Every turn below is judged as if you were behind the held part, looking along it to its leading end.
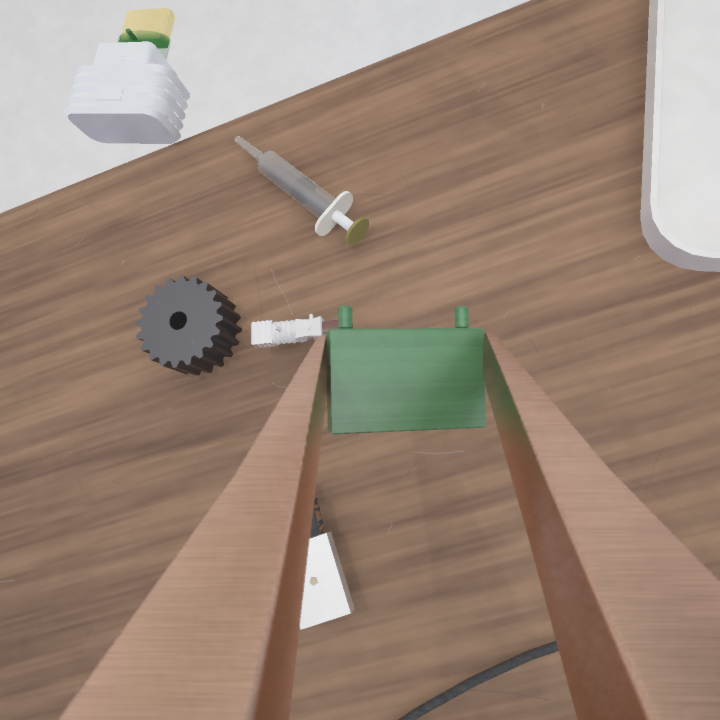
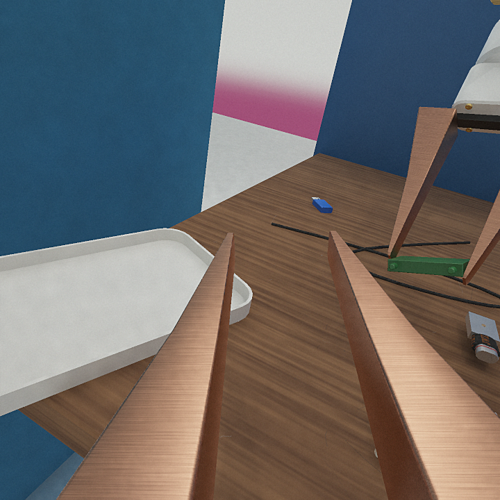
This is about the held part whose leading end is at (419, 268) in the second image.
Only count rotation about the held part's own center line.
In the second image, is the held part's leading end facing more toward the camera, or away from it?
Toward
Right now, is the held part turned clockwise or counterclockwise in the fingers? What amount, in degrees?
Clockwise, 14 degrees
